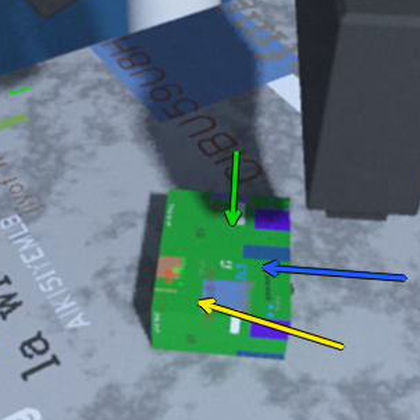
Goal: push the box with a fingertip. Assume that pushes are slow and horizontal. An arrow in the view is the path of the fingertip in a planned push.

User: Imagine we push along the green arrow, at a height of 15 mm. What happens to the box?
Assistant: It slides along with almost no turn.
